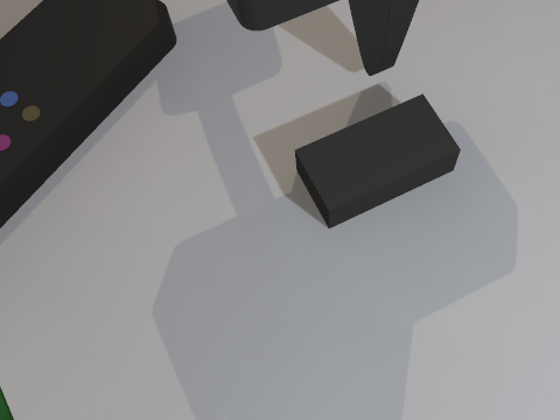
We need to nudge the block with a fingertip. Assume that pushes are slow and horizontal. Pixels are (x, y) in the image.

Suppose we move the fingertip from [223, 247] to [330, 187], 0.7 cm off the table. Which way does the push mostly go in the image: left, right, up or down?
right

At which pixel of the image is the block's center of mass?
[376, 160]

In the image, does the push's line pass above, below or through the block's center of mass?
Through it

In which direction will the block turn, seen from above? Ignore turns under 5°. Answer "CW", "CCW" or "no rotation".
no rotation
